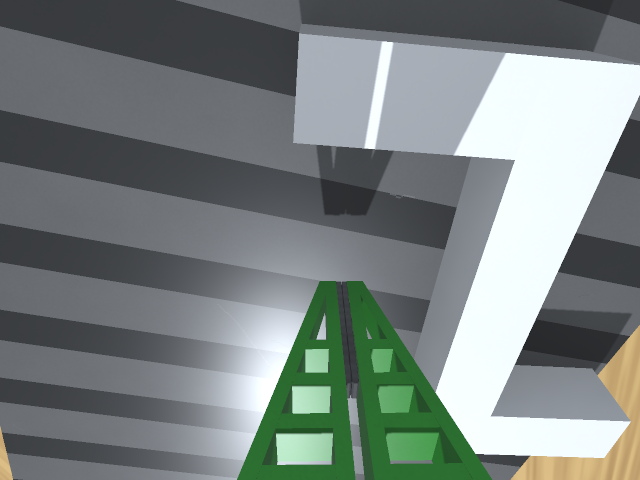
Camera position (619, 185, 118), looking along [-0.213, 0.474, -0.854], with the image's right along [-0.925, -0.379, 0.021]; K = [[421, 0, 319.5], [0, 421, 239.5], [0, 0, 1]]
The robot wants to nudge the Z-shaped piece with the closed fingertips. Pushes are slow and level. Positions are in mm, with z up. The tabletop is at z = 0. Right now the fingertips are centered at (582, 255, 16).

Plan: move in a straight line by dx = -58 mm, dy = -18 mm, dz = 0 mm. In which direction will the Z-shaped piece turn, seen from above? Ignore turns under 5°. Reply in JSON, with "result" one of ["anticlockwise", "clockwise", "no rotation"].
{"result": "no rotation"}

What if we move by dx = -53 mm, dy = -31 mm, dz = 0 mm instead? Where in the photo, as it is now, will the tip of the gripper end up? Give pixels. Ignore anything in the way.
(546, 263)

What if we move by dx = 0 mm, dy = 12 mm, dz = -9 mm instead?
(324, 299)
